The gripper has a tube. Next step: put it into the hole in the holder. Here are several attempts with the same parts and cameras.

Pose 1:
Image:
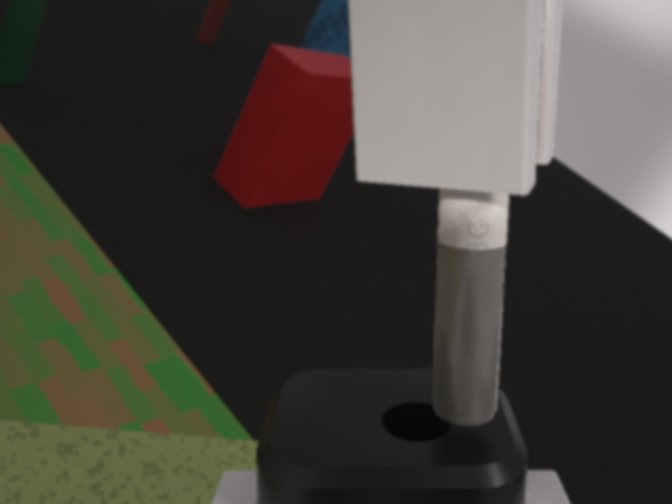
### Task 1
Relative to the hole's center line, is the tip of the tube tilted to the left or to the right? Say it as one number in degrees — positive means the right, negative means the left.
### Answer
-0.8
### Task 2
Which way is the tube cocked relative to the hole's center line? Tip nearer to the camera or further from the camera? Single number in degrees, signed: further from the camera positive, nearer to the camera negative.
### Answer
-3.6
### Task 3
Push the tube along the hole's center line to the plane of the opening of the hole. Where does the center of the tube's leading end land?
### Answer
(463, 429)
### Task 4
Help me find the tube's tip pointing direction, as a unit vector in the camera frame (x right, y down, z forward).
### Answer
[-0.02, 0.99, 0.15]
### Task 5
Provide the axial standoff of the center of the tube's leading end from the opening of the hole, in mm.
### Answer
2.6 mm

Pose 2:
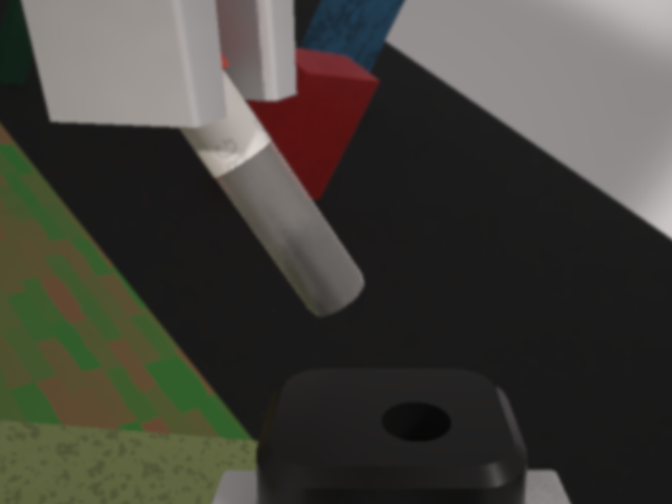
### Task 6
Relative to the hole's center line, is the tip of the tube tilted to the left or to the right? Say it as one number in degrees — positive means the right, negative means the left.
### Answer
+31.7
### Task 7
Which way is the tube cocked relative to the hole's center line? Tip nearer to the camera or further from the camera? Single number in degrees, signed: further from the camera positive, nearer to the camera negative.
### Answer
+4.3
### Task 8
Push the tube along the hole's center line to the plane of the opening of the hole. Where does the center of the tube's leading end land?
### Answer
(341, 405)
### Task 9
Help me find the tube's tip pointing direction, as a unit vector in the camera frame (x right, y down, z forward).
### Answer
[0.53, 0.82, 0.24]
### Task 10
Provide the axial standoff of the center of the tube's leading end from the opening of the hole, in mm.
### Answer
15.4 mm
